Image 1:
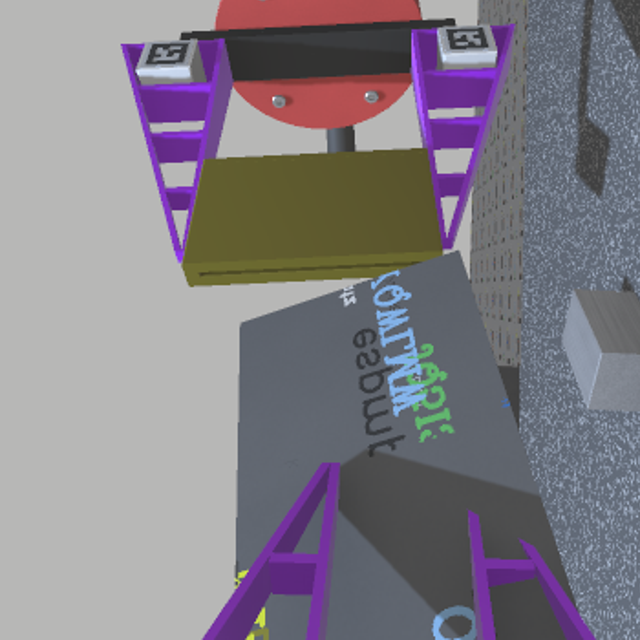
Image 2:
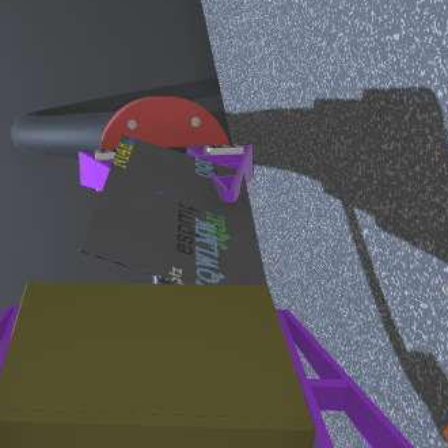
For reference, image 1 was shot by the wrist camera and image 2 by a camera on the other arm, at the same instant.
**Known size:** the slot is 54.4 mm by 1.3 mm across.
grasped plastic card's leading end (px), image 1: (347,287)
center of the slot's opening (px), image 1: (313,269)
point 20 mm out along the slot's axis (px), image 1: (311,339)
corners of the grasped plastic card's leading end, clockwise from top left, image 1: (245,320), (452,251), (453,253), (247,322)
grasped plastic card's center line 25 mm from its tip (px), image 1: (360,378)
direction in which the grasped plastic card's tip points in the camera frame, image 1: [-0.13, -0.64, 0.76]
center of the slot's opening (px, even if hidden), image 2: (145,296)
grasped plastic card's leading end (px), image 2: (175,281)
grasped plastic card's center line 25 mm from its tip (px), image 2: (178,231)
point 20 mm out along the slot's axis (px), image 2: (145,247)
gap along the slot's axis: 7 mm
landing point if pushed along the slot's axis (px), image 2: (177,300)
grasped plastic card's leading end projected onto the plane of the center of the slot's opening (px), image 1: (347,264)

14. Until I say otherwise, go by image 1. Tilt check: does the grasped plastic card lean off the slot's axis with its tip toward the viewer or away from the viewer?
away

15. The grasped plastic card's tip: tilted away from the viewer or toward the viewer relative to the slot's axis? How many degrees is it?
4° away

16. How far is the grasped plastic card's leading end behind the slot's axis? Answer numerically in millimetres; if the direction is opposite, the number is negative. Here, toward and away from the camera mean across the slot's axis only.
-2

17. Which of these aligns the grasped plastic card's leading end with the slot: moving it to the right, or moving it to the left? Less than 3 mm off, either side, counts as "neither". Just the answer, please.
left

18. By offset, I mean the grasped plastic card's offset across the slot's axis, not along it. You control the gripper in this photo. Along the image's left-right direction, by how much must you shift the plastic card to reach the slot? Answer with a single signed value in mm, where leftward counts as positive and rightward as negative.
+8 mm

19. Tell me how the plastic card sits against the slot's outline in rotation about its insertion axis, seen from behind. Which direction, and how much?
Counterclockwise, 17 degrees

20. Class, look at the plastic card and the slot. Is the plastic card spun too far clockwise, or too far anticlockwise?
anticlockwise

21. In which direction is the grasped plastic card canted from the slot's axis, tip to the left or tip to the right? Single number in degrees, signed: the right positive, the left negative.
-5

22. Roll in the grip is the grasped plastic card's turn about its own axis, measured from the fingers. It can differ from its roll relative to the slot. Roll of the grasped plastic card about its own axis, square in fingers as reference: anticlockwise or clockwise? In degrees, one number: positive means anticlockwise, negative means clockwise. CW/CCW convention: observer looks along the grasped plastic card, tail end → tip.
+17
